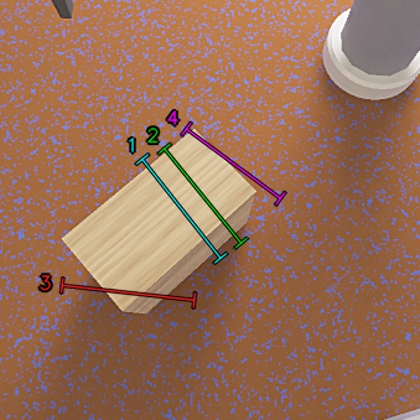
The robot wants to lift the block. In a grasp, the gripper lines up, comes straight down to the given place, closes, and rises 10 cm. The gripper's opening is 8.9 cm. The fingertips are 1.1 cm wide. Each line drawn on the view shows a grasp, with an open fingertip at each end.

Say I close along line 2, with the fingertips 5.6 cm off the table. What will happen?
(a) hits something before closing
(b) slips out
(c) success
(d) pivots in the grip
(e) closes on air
c
